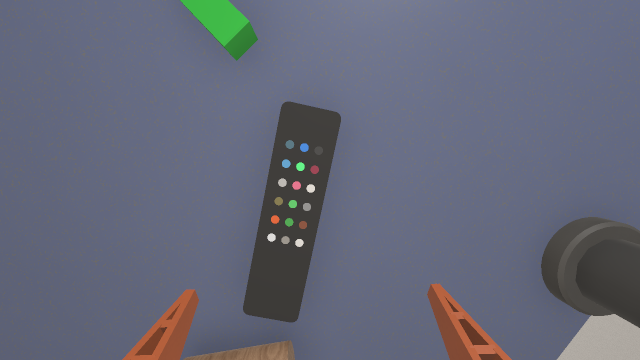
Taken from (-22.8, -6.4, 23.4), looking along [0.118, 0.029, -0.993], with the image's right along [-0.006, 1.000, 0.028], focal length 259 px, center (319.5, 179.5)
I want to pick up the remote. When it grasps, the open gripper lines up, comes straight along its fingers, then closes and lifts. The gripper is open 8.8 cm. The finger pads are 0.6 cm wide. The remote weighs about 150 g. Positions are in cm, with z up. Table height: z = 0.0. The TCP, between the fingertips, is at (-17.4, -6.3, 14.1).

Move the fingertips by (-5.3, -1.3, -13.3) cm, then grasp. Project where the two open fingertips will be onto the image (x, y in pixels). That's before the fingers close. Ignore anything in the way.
(247, 150) and (349, 149)

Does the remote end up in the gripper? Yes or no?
Yes
